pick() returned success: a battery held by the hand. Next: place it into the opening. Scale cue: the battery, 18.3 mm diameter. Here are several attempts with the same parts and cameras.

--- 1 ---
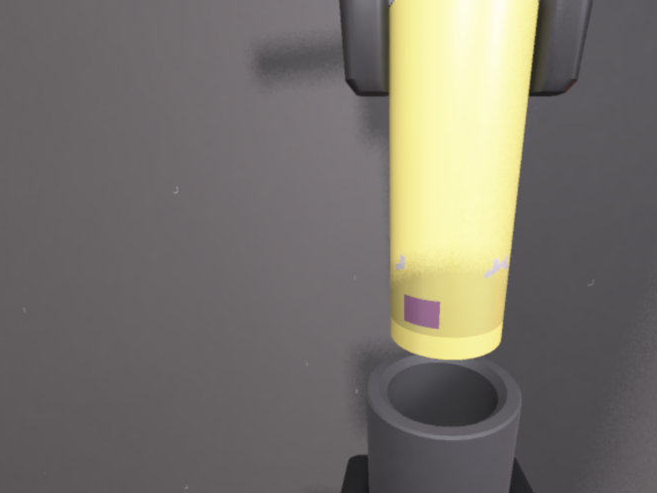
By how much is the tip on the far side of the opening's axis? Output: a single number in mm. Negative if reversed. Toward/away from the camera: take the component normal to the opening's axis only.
0.0
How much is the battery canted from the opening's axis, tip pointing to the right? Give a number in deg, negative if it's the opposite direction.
0.0
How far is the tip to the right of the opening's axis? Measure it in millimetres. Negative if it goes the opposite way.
0.0
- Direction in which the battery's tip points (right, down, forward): [0.00, 0.93, 0.36]

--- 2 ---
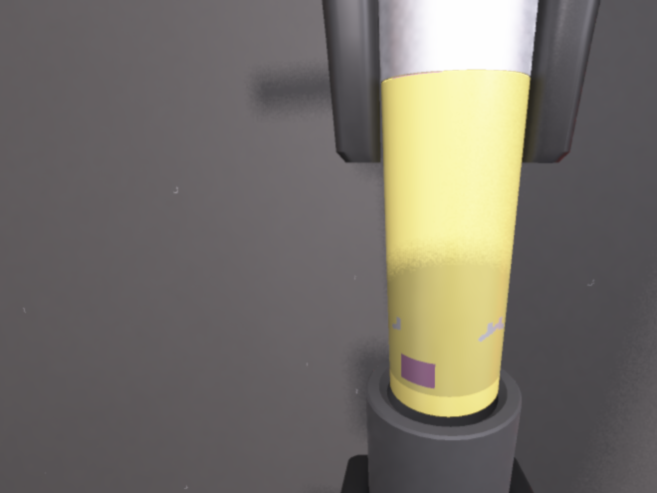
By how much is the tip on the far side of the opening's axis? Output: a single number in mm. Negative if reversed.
-1.9
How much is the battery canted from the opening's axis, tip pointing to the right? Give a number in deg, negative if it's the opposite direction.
0.9
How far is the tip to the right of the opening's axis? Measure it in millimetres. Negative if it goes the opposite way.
0.2
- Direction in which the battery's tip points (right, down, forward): [0.02, 0.92, 0.39]

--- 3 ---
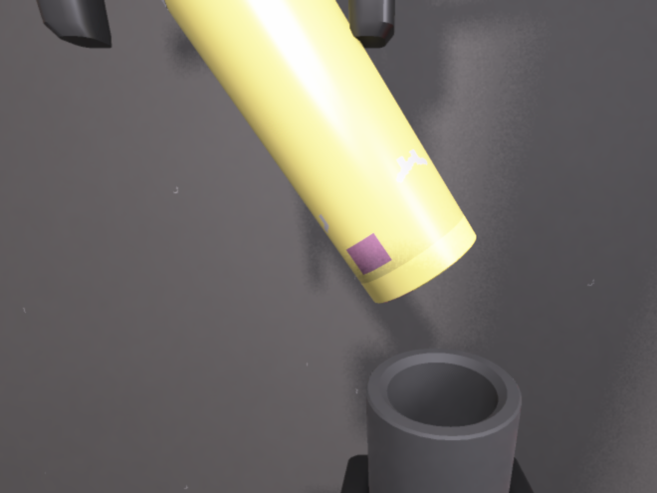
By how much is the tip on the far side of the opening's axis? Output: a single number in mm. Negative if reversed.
-2.1
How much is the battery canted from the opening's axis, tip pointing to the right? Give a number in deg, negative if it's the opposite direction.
33.8
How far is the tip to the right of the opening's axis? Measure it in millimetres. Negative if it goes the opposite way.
-3.7
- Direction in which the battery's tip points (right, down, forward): [0.55, 0.80, 0.23]

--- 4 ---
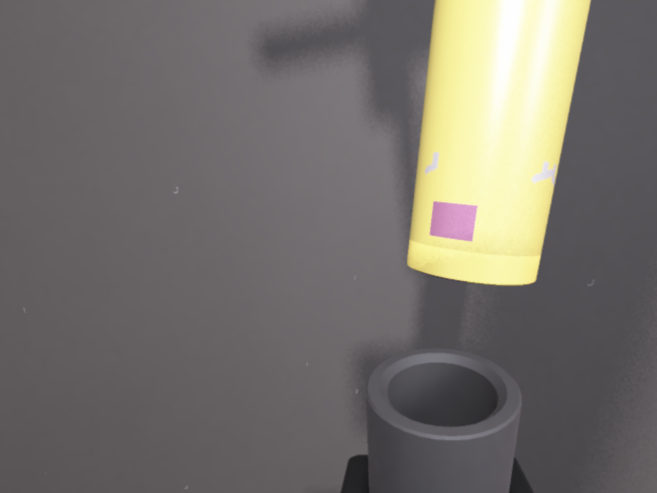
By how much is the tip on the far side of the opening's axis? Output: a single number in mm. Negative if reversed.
-4.3
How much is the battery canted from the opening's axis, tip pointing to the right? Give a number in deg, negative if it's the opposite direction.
-4.4
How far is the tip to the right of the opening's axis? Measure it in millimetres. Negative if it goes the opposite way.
3.2
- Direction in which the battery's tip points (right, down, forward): [-0.10, 0.96, 0.25]

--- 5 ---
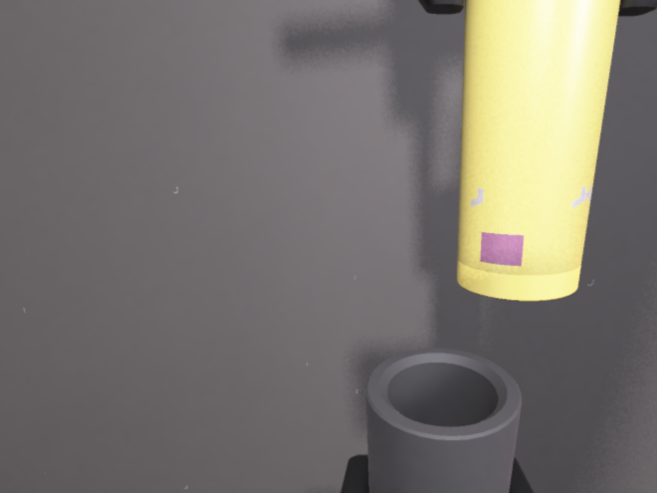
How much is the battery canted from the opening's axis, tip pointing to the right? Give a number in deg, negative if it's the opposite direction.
1.7
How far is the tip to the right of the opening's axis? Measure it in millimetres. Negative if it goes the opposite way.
10.5
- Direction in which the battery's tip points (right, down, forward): [0.03, 0.94, 0.35]

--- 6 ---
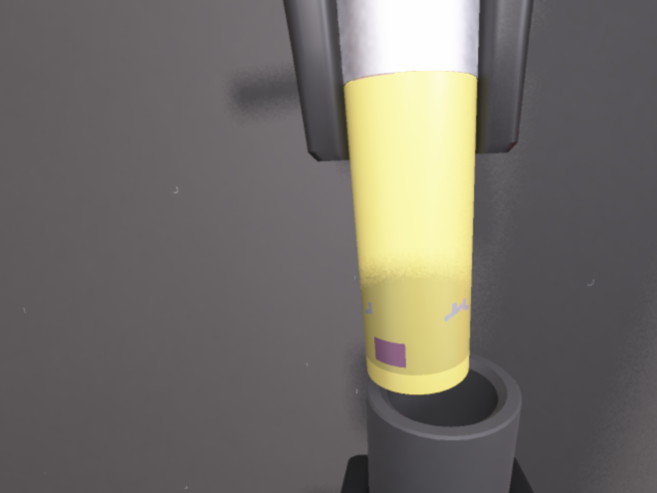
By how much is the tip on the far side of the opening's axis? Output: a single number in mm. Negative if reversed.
1.9
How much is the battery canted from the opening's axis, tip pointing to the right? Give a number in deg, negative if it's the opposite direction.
2.5
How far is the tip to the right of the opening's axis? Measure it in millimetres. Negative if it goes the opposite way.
-4.5
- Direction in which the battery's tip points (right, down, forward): [0.04, 0.93, 0.36]

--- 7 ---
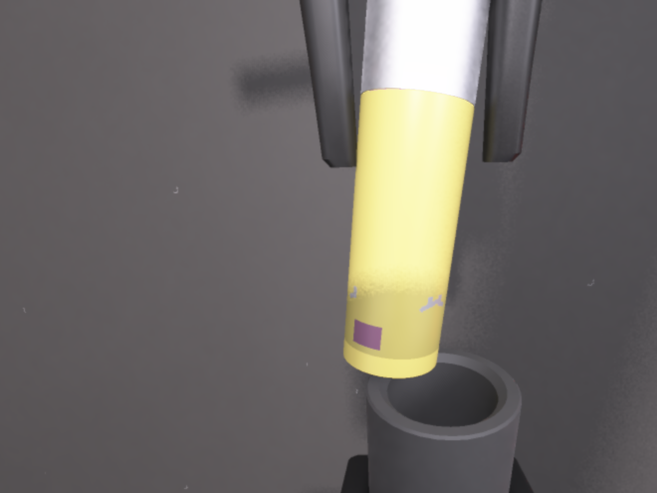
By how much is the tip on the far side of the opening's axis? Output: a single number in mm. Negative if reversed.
7.3
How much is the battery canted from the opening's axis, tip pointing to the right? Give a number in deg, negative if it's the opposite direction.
-5.7
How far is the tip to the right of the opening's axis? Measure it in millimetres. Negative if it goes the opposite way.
-9.9
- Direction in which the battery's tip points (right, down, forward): [-0.10, 0.95, 0.29]

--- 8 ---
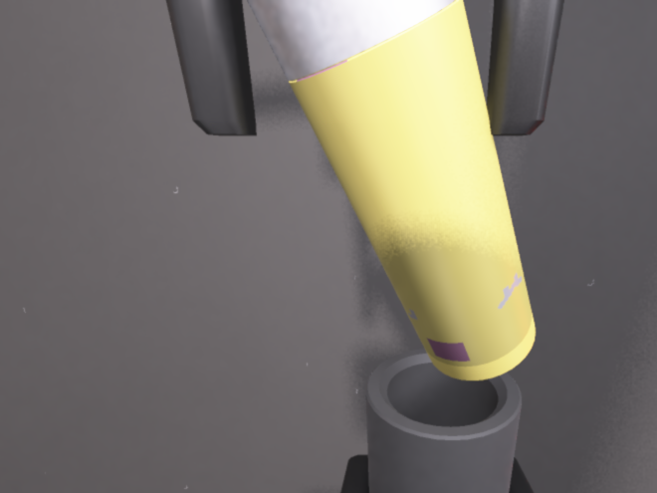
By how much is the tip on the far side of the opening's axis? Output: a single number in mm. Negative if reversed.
1.4
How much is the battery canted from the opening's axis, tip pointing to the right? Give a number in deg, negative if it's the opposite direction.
17.7
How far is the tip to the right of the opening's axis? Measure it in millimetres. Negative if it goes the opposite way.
5.7
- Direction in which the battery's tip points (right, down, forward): [0.37, 0.71, 0.60]
